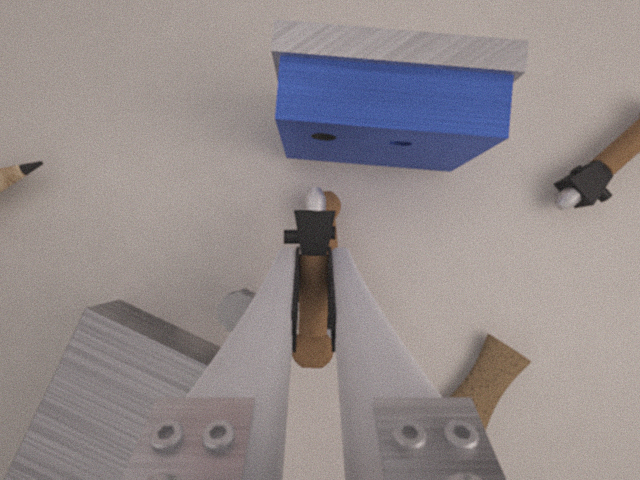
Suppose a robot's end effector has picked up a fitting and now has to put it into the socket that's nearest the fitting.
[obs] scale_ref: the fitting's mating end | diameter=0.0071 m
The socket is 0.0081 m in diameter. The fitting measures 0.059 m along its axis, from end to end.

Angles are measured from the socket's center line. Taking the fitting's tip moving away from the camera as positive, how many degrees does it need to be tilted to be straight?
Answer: 6°
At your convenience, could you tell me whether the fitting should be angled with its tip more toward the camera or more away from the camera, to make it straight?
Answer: Away
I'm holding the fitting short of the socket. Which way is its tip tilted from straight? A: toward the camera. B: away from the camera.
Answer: A
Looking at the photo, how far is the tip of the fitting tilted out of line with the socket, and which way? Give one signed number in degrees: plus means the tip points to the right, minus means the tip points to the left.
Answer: -4°
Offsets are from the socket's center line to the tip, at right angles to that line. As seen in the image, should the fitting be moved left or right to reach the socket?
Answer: Right
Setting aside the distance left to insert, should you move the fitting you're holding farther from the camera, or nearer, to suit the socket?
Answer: Nearer
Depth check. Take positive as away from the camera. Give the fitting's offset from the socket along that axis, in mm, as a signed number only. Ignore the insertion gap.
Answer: +3.0
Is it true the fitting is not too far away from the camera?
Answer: No
